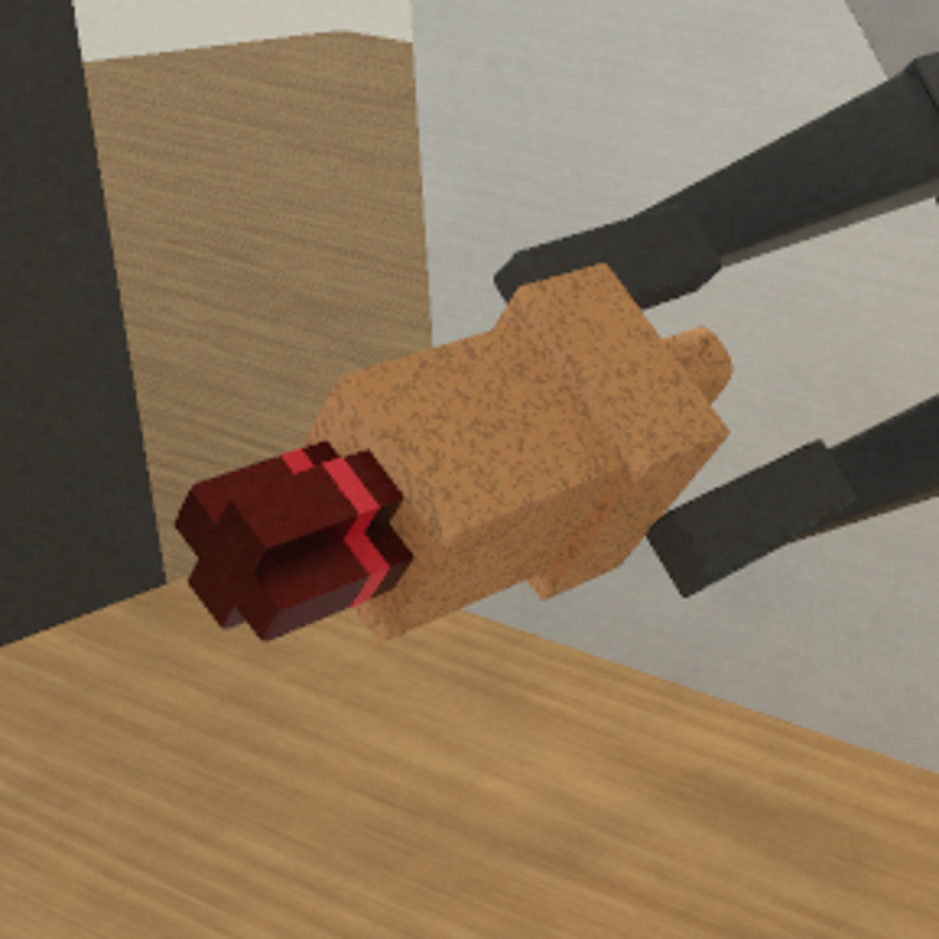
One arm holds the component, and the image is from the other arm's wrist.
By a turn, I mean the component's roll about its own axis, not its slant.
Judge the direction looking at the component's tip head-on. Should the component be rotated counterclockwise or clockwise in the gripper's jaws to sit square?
clockwise
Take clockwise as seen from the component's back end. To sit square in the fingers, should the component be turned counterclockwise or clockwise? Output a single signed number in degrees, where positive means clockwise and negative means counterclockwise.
-10
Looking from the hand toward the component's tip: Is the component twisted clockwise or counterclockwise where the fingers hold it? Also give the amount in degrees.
clockwise, 10 deg
